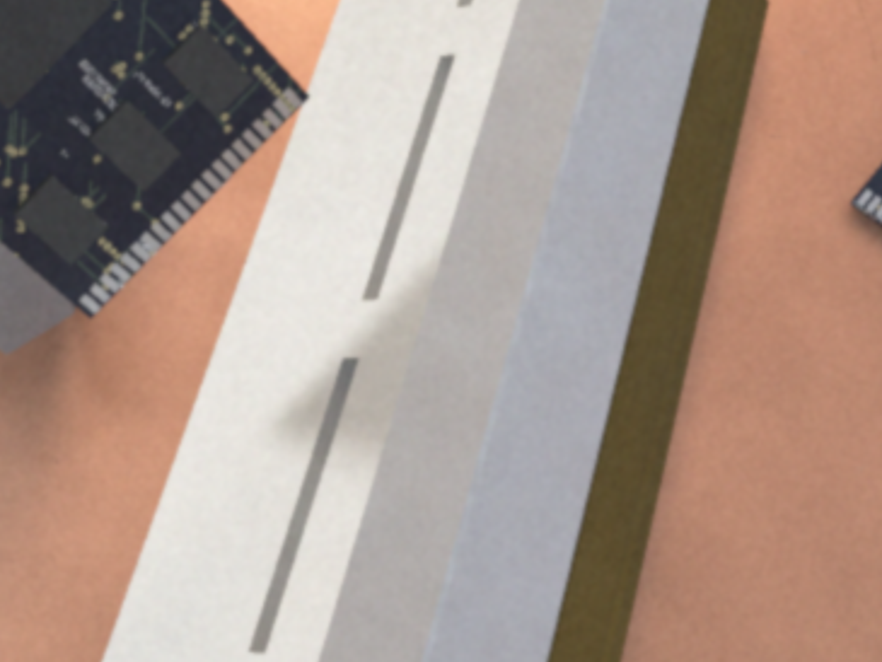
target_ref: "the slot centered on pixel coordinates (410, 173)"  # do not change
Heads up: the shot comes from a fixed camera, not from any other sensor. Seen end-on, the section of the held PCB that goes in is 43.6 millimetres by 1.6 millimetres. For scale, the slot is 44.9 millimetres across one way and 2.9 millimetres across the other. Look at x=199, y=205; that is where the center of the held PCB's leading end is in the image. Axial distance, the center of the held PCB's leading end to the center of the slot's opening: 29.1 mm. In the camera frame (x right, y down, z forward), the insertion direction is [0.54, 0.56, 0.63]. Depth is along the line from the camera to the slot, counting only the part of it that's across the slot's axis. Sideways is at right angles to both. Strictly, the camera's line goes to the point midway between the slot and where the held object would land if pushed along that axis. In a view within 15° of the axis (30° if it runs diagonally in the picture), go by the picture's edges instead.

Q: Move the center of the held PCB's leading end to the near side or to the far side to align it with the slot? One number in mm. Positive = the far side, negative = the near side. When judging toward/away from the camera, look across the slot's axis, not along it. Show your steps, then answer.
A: Tip at x=199, y=205, slot at x=410, y=173
Gap along the axis ≈ 29.1 mm
Pushed straight in, it lands at x=308, y=312
Its miss has a component of 31.0 px to the near side
Scale that way ≈ 4.51 px/mm
Offset = 31.0 / 4.51 = 6.9 mm
Answer: 6.9
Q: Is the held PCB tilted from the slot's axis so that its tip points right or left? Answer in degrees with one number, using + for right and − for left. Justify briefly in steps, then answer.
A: Tip at x=199, y=205
30 mm back along its center line: x=69, y=79
If it were straight, that would be at x=69, y=79
The difference has a component of 0.0 px right
At about 7.68 px/mm, that's 0.0 / 7.68 = 0.0 mm
Its rear end leans asin(0.0 / 30) = 0° that way
Answer: 0
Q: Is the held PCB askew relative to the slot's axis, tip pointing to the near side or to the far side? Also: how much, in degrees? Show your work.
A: If it were straight, the held PCB would be seen about 52° from end-on
It's seen about 52° from end-on
Its rear end leans 52 - 52 = 0°
Answer: 0°
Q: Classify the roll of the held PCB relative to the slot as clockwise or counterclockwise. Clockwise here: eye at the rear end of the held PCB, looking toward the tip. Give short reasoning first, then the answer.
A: Across its tip, its midline runs from x=90, y=315 to x=307, y=96
Matched to the slot, that would run from x=148, y=339 to x=246, y=81
So it's rolled about 36° clockwise
Answer: Clockwise
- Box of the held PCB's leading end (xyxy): [88, 94, 309, 318]
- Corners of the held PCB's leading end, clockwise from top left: x=304, y=94, x=309, y=98, x=92, y=318, x=88, y=313
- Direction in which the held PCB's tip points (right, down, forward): [0.54, 0.56, 0.63]
